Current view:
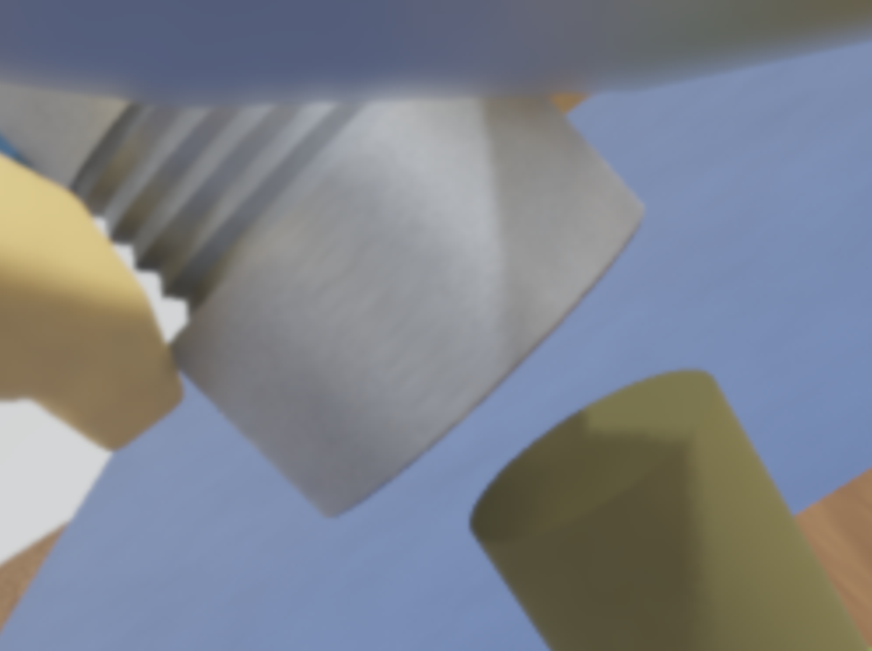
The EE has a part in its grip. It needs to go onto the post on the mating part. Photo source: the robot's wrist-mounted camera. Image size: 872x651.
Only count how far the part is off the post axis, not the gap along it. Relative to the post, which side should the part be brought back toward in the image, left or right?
Right
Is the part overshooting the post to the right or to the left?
left
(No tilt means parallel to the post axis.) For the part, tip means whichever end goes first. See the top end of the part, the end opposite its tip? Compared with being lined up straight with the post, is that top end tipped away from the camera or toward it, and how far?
Away from the camera, 7.5 degrees.
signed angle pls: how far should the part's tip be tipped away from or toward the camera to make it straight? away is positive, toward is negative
+7.5°
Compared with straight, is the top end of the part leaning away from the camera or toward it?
Away
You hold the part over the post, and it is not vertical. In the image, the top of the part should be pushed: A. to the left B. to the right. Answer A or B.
B
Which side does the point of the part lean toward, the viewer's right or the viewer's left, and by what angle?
The viewer's right, 10.5°
